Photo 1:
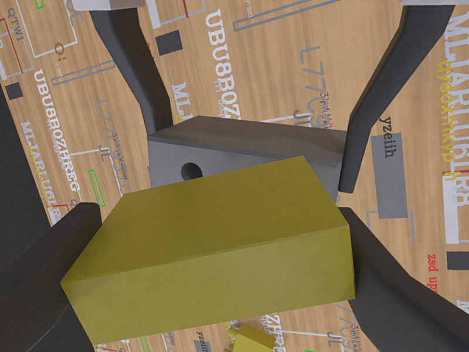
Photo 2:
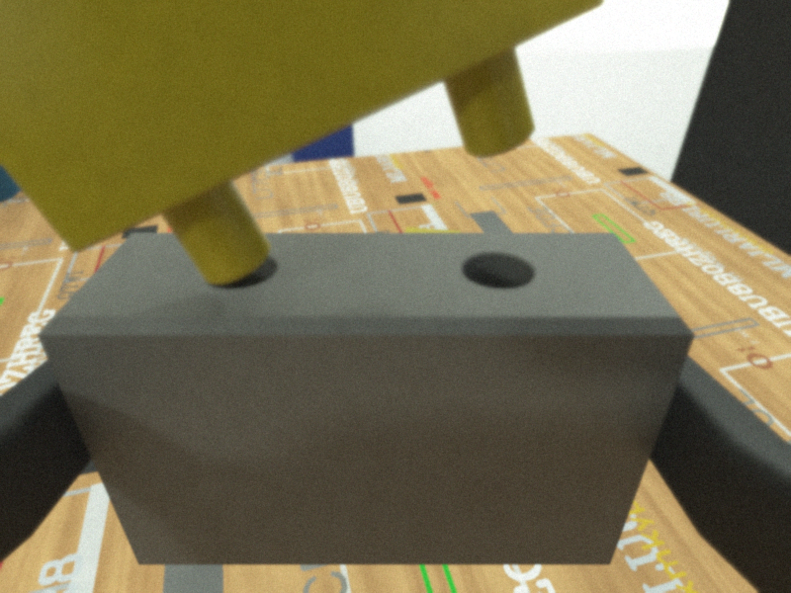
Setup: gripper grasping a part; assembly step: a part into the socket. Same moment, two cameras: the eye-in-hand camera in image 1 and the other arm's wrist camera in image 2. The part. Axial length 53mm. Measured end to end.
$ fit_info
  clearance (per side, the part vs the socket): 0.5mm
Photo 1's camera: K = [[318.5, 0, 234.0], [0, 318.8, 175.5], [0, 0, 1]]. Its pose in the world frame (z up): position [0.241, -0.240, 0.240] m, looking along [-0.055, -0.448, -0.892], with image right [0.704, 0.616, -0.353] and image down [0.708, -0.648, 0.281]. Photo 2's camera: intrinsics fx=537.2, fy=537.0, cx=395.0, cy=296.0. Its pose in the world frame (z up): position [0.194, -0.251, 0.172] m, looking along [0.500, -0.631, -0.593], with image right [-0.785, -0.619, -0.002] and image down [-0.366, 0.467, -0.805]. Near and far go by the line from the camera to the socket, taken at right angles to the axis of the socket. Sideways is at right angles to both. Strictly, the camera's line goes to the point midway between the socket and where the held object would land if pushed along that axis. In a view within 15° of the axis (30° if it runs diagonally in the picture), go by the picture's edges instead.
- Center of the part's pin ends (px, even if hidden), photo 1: (219, 185)
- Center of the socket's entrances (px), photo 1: (232, 181)
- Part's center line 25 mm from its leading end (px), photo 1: (216, 220)
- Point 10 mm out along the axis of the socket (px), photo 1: (221, 191)
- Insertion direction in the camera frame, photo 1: [0.36, -0.35, 0.87]
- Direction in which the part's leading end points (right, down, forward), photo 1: [-0.01, -0.37, 0.93]
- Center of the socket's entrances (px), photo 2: (368, 269)
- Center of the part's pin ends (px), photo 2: (371, 204)
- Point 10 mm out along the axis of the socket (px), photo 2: (366, 200)
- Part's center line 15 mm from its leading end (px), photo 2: (317, 83)
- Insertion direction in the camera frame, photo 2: [0.00, 0.84, 0.53]
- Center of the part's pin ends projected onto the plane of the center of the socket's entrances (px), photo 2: (373, 278)
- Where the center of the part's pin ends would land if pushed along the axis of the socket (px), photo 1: (230, 175)
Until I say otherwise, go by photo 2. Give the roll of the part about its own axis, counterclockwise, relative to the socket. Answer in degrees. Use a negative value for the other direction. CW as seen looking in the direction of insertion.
+14
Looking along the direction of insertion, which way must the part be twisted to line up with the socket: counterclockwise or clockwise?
clockwise
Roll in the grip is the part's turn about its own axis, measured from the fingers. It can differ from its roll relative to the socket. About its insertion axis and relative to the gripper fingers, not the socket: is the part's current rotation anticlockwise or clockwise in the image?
anticlockwise
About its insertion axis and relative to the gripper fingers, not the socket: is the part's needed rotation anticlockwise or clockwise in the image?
clockwise
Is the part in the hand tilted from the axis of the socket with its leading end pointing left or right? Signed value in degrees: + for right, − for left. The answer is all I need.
+21
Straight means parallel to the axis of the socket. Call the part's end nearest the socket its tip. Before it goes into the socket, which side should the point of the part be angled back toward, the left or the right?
It should be angled back toward the left.
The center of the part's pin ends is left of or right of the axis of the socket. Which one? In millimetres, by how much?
1 mm right
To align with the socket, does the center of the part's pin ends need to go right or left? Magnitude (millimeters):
1 mm left
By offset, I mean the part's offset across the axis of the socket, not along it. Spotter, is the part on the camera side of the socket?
Yes
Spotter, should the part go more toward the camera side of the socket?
No
